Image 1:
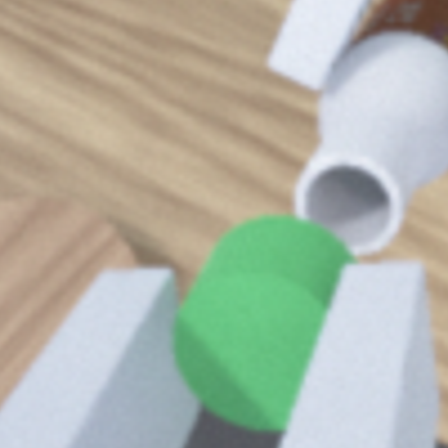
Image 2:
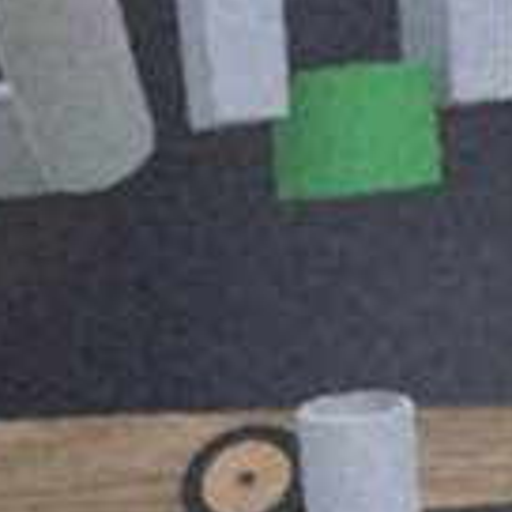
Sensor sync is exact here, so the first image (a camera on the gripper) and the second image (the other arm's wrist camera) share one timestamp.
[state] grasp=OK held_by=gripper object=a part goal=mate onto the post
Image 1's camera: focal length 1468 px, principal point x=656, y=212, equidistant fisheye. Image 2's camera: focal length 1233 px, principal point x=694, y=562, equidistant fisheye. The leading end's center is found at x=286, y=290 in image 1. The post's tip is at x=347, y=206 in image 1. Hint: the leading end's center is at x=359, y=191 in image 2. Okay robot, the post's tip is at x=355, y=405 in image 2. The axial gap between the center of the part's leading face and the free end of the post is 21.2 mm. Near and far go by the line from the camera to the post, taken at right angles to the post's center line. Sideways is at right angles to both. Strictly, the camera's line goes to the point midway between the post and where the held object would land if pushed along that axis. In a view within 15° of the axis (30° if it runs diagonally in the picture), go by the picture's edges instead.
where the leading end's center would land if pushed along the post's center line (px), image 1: x=333, y=200
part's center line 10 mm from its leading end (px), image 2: x=352, y=89
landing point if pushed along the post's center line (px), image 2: x=371, y=404
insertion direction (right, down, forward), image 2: [0.00, 0.94, 0.34]
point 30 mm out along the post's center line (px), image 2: x=339, y=102
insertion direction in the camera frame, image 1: [0.01, -0.40, 0.92]
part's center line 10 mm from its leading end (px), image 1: x=263, y=343
